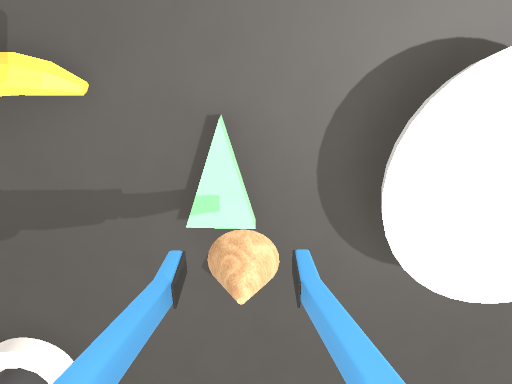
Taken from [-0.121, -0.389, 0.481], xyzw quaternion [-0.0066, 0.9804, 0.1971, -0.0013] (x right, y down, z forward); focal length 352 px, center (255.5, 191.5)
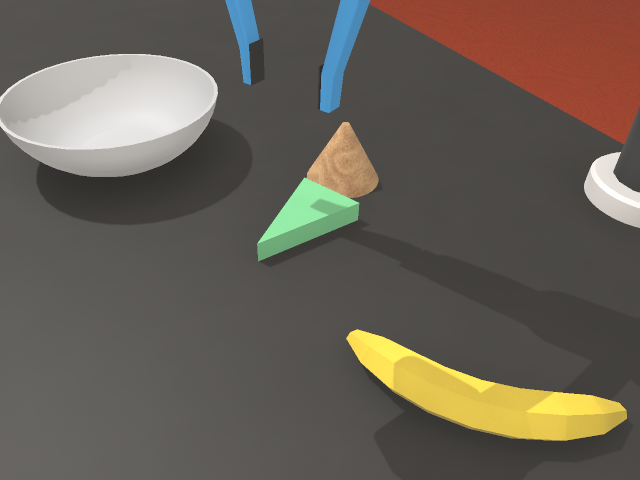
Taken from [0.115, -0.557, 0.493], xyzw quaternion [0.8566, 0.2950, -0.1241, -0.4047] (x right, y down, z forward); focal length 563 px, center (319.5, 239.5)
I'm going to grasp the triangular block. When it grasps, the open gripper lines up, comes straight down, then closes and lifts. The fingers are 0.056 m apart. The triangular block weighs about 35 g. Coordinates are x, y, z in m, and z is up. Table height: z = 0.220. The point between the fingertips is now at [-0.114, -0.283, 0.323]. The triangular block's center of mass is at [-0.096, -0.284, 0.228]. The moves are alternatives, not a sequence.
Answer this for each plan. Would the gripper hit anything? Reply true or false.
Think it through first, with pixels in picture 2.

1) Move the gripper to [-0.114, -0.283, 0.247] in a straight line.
Path of the gripper's tip: [290, 93] to [290, 186]
Height above the table: 0.103 m to 0.027 m
Nothing is in the way.
Answer: false

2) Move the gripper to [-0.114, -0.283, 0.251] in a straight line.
Path of the gripper's tip: [290, 93] to [290, 182]
Height above the table: 0.103 m to 0.031 m
Nothing is in the way.
Answer: false

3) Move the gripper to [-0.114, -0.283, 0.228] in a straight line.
Path of the gripper's tip: [290, 93] to [291, 206]
Height above the table: 0.103 m to 0.008 m
After 0.086 m, a finger hits the triangular block at [316, 214].
Answer: true

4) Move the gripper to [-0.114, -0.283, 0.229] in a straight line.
Path of the gripper's tip: [290, 93] to [290, 204]
Height above the table: 0.103 m to 0.009 m
After 0.086 m, a finger hits the triangular block at [316, 215].
Answer: true

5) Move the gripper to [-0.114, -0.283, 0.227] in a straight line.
Path of the gripper's tip: [290, 93] to [291, 207]
Height above the table: 0.103 m to 0.007 m
After 0.087 m, a finger hits the triangular block at [316, 215].
Answer: true
